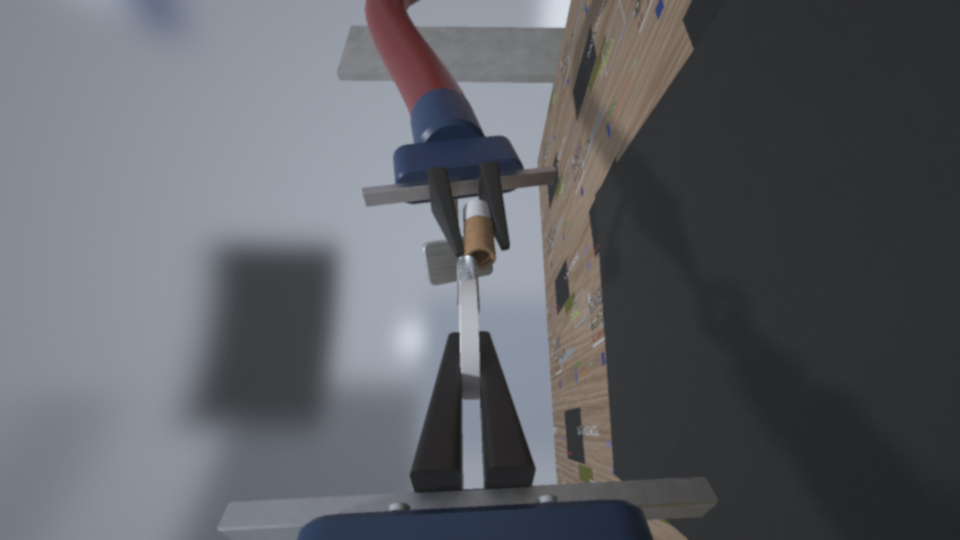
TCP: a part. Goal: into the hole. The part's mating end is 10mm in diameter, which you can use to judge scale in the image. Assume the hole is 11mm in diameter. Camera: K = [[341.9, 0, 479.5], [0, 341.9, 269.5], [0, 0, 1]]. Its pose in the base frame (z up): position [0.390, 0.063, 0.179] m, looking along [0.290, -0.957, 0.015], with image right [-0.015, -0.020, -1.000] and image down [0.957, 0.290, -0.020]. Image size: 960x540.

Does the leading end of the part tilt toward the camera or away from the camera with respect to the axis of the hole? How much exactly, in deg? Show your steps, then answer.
If it were straight, the part would be seen about 47° from end-on
It's seen about 36° from end-on
Its rear end leans 47 - 36 = 11° toward the camera, so its leading end points away from the camera
Final answer: 11° away
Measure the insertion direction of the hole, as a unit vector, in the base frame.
[-0.52, -0.85, 0.08]
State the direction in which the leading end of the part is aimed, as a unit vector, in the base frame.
[-0.35, -0.93, 0.07]
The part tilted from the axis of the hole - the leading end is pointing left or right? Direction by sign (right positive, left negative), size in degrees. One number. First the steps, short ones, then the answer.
Leading end at [467, 263]
50 mm back along its center line: [469, 341]
If it were straight, that would be at [471, 356]
The difference has a component of 0.7 px left
At about 2.59 px/mm, that's 0.7 / 2.59 = 0.3 mm
Its rear end leans asin(0.3 / 50) = 0° that way
Final answer: 0
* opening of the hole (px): [480, 258]
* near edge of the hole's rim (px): [480, 251]
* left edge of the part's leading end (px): [457, 263]
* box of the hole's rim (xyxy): [469, 251, 491, 266]
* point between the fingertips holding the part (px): [469, 334]
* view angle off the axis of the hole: 47°
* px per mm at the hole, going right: 2.0
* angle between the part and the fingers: 0°
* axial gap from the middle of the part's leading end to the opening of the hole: 2.6 mm
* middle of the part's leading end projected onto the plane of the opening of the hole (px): [467, 259]
